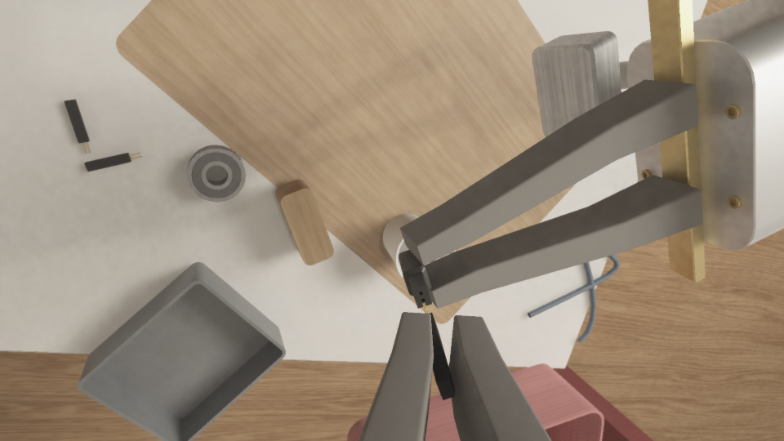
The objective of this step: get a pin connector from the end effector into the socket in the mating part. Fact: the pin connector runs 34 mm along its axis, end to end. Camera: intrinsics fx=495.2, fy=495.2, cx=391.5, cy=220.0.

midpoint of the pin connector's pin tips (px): [425, 307]
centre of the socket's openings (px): [421, 297]
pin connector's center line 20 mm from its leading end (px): [436, 350]
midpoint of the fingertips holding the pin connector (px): [439, 344]
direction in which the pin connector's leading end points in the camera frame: [-0.09, -0.40, 0.91]
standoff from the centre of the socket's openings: 7.4 mm
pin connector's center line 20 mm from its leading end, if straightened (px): [437, 350]
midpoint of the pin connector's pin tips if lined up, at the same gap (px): [425, 310]
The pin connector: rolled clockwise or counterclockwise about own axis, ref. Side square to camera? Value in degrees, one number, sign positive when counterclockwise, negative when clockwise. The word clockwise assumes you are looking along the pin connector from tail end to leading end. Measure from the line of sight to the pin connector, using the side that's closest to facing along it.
+5
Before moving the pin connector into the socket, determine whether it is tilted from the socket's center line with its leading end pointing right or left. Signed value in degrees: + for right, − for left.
+1
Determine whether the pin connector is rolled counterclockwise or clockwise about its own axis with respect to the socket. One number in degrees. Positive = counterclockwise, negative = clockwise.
+1
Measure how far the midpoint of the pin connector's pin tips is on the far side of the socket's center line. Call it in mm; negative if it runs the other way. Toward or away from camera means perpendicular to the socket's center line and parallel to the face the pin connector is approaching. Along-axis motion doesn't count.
-1.1
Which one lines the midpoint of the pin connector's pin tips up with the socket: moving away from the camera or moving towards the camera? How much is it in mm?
1.1 mm away
